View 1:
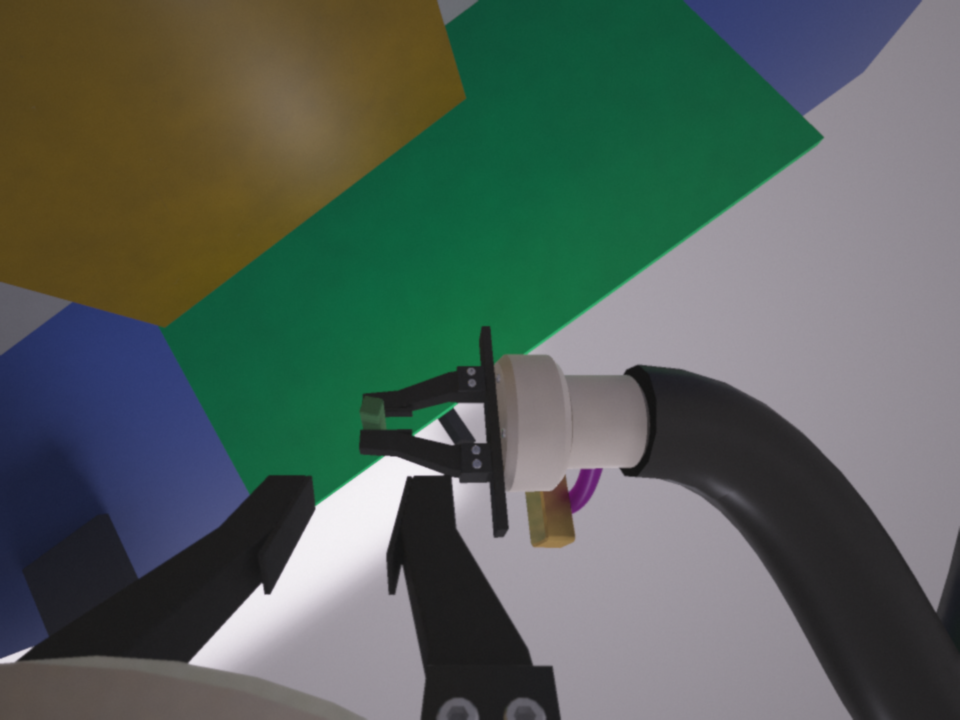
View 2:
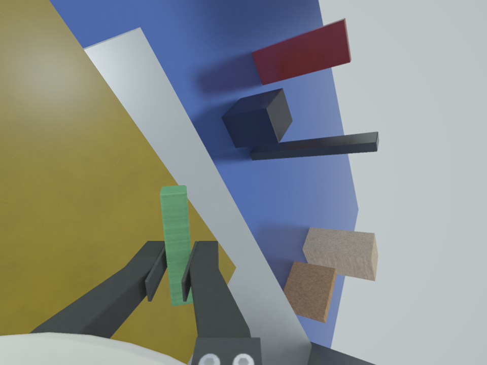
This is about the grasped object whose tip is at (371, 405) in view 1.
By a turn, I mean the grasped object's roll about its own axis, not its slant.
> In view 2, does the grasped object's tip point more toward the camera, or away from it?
away

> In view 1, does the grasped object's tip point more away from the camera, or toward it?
toward

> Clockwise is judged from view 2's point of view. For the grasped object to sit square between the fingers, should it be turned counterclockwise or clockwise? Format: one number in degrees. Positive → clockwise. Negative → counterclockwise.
13
